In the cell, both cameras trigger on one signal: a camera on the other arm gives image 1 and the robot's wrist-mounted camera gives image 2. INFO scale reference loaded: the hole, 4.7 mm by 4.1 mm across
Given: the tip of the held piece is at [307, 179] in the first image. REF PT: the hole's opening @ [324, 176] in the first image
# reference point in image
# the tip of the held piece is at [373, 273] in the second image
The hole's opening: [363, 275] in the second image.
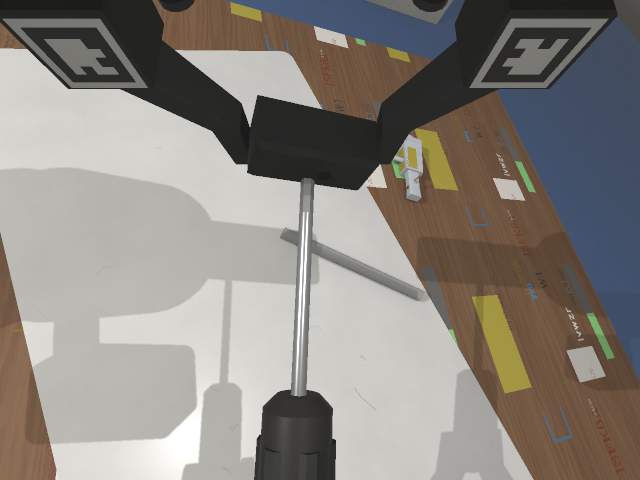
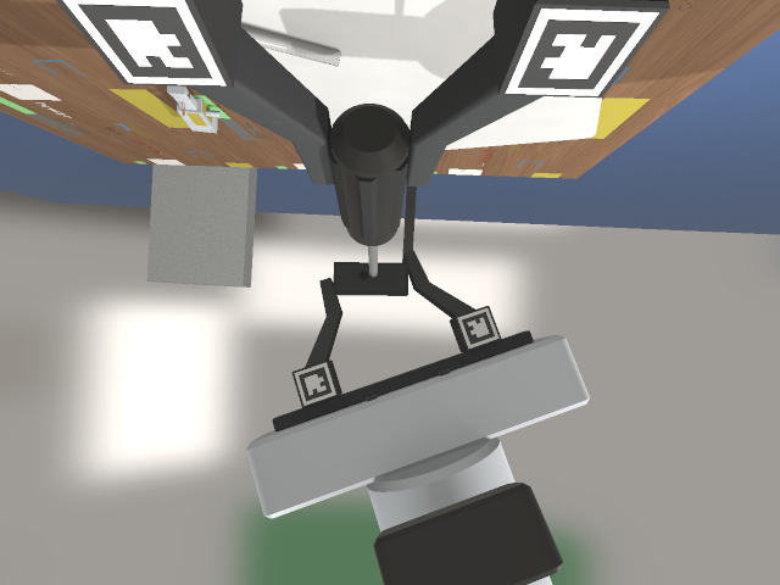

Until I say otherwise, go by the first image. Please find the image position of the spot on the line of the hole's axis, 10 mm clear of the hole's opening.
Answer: [326, 207]
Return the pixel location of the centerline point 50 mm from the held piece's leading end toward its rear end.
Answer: [299, 368]
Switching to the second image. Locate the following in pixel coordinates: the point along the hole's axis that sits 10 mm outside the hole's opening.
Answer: [362, 273]
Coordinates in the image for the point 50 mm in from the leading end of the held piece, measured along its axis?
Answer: [372, 232]
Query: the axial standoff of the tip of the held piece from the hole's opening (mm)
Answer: 1.4 mm
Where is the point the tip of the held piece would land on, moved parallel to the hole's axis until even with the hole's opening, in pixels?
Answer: [373, 273]
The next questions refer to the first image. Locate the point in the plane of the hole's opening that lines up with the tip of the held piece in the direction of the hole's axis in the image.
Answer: [307, 175]
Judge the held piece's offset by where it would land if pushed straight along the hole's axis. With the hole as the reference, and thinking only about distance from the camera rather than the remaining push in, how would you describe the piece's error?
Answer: Closer to the camera than the target
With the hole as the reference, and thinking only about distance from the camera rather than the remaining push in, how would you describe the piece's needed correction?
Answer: Further from the camera
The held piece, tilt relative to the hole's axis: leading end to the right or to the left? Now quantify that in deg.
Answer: Right, 4 degrees
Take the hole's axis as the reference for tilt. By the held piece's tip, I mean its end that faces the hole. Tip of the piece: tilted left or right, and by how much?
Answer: Right by 4°
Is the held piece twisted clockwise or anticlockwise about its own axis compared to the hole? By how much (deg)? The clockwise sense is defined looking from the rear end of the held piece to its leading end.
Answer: Can't tell exactly from this view: somewhere between 3 degrees anticlockwise and 35 degrees anticlockwise. I'd look again from closer, or from another side.
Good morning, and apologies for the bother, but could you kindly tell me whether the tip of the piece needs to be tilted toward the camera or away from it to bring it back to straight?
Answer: Away
